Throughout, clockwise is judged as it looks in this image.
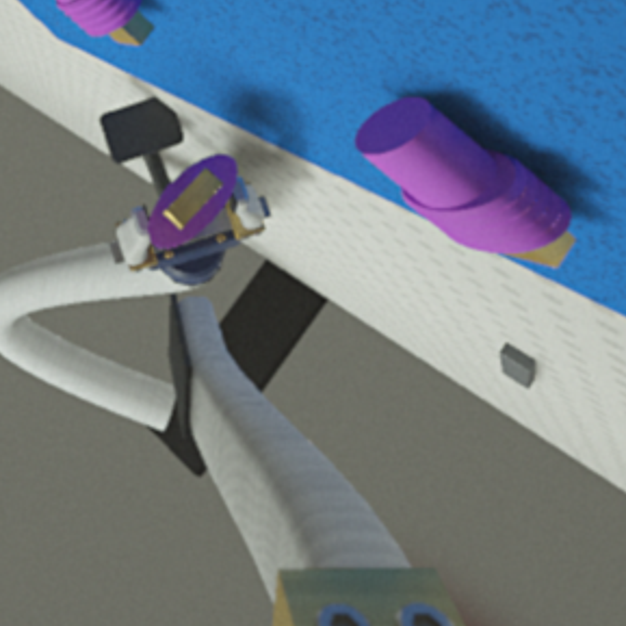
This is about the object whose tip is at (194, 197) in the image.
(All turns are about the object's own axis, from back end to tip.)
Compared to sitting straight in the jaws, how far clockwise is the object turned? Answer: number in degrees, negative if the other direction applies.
-30

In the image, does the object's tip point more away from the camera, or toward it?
Toward

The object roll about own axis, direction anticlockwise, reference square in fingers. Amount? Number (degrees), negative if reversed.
30
